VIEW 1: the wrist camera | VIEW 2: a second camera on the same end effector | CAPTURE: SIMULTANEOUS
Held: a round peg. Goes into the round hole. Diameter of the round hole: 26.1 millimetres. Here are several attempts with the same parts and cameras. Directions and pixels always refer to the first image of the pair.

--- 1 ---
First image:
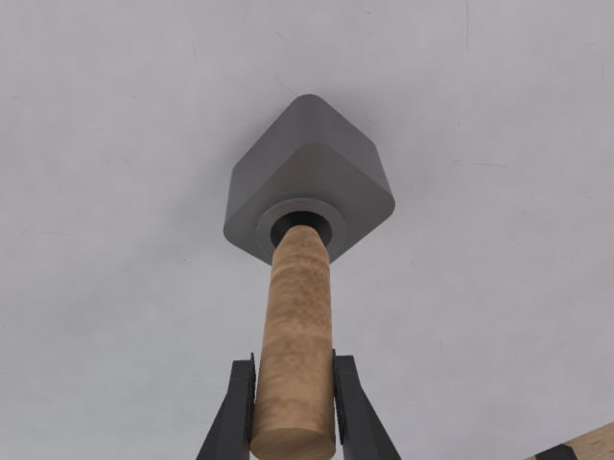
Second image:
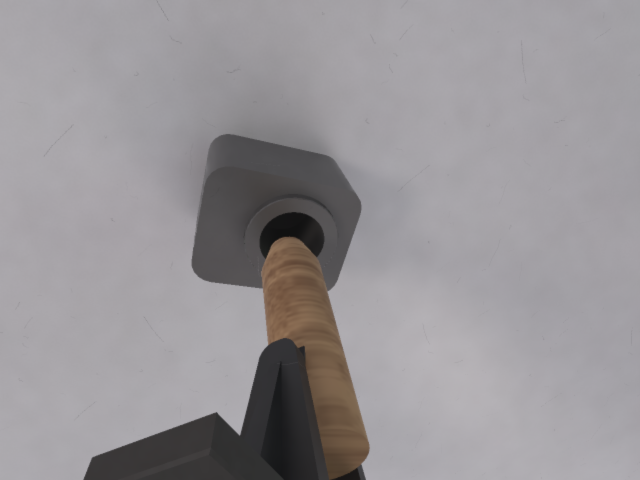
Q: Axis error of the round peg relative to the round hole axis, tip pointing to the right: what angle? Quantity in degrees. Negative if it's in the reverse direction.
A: 4
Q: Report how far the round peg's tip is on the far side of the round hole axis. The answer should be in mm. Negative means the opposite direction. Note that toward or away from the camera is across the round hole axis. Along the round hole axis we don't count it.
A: -2.8
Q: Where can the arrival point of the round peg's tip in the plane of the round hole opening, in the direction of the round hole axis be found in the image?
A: [301, 230]
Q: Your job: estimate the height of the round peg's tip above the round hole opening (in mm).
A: 5.5 mm

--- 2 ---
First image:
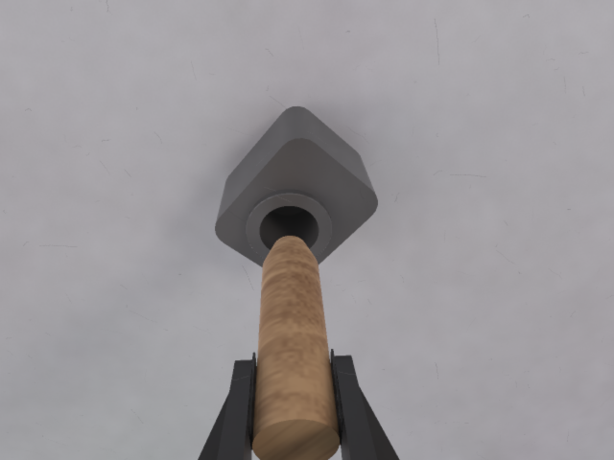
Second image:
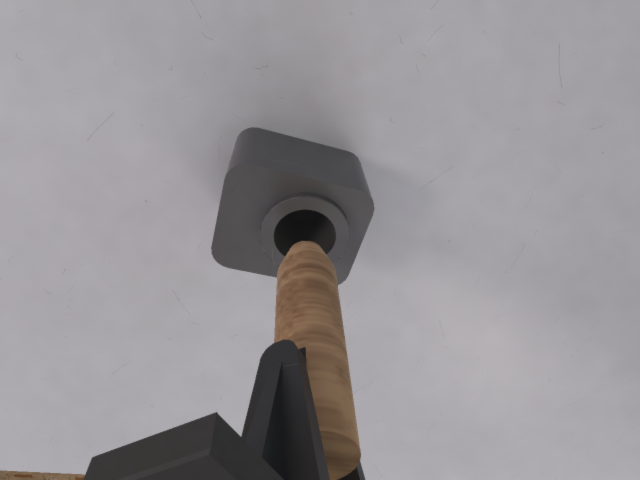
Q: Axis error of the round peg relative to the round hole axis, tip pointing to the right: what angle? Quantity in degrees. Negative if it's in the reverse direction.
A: 0
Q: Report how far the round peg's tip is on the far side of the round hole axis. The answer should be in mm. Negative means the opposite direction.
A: 0.0
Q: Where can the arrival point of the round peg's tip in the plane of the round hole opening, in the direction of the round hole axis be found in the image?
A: [289, 231]
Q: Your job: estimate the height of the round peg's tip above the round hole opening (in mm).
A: 13.6 mm

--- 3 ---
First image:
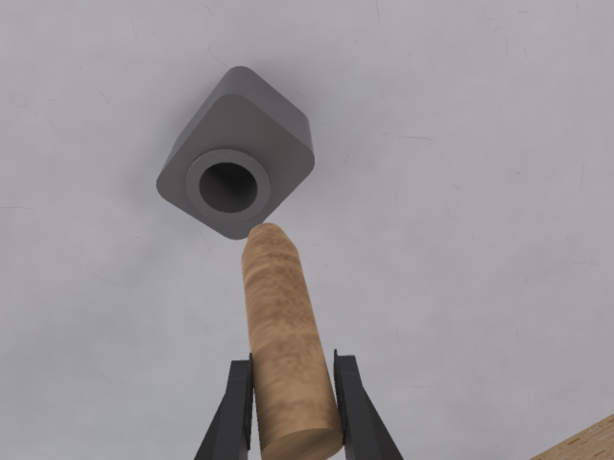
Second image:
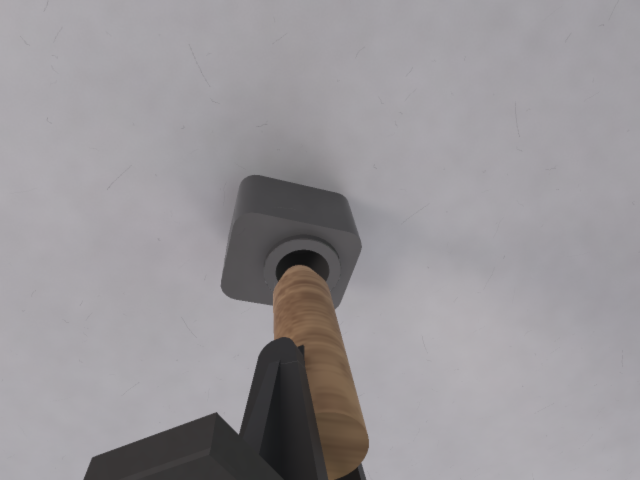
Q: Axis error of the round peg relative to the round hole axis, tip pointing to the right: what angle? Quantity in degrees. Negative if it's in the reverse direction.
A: -8
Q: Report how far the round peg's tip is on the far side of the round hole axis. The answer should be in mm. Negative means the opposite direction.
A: 2.0
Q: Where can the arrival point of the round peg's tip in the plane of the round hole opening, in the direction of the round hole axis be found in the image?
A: [267, 197]
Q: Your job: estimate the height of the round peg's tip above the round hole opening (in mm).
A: 30.2 mm

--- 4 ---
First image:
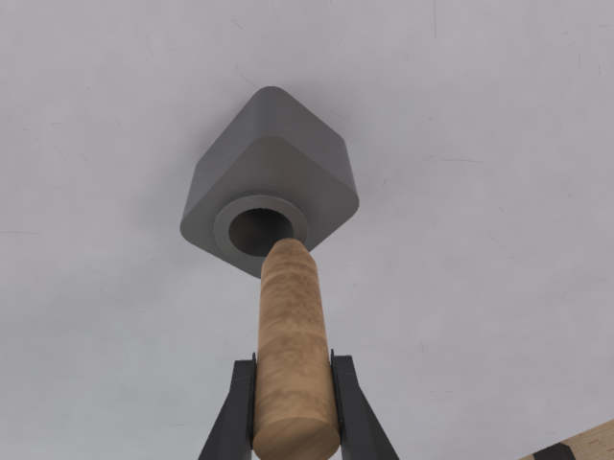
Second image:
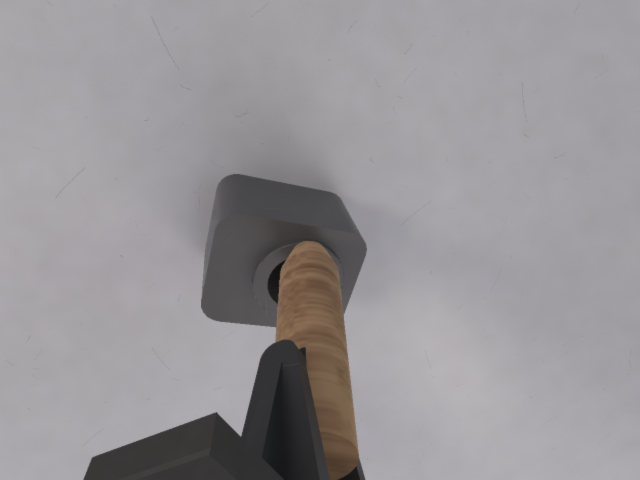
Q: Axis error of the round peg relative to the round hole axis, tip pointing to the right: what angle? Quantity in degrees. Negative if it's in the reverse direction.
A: 0
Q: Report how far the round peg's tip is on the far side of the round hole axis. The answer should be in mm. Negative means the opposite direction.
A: 9.1
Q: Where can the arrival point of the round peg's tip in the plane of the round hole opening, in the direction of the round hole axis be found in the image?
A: [288, 250]
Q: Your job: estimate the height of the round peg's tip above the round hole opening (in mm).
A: 1.3 mm
